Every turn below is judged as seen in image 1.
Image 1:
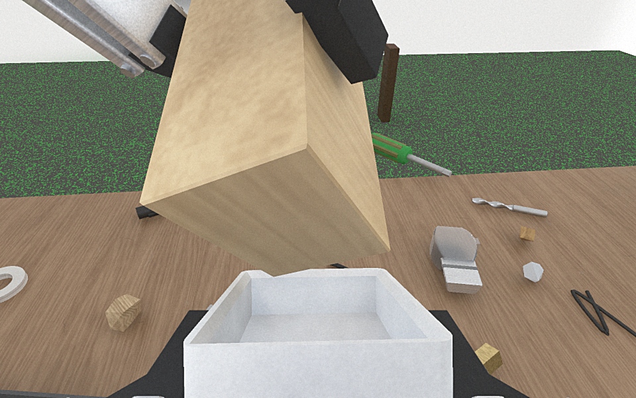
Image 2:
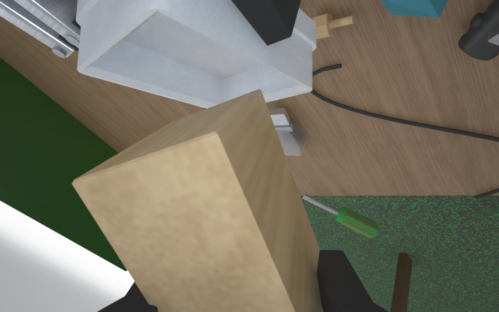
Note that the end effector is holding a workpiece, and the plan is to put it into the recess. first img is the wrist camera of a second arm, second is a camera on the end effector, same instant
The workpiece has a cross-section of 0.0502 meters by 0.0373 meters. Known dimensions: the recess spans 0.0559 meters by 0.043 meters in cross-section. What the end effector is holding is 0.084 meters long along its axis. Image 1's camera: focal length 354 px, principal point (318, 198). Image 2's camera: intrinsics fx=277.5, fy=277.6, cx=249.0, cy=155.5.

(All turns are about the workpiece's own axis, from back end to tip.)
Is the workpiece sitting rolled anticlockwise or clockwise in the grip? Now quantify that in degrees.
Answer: Clockwise, 11°
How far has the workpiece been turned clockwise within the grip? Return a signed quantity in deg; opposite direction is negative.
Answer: 11
